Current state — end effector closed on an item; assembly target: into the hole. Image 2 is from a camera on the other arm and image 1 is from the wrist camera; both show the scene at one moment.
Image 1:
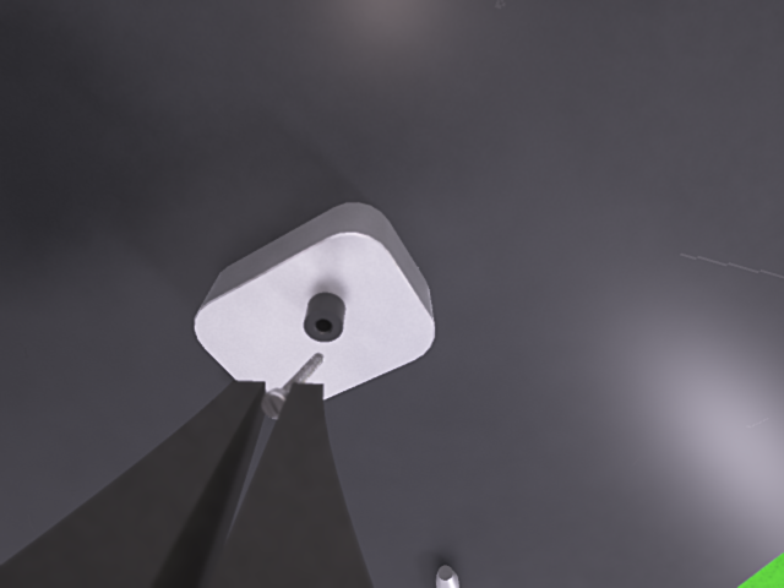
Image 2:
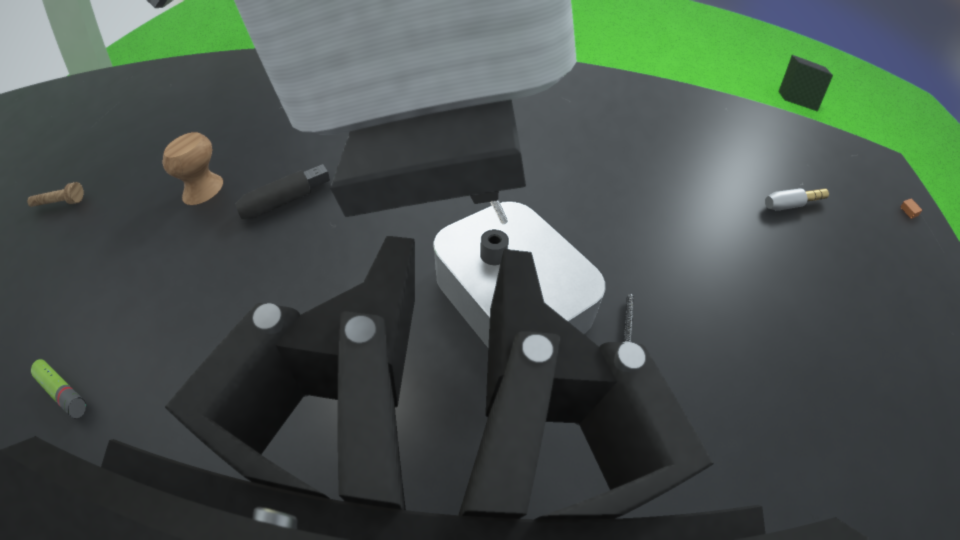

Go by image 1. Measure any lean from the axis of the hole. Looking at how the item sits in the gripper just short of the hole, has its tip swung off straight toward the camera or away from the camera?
Its tip has swung 16.5° away from the camera.
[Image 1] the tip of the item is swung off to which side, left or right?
right
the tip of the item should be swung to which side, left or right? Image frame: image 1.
left
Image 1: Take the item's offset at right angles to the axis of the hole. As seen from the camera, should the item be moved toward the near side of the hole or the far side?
near
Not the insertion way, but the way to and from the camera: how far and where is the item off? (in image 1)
3 mm too far from the camera
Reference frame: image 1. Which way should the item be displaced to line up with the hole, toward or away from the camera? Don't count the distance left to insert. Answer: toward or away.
toward
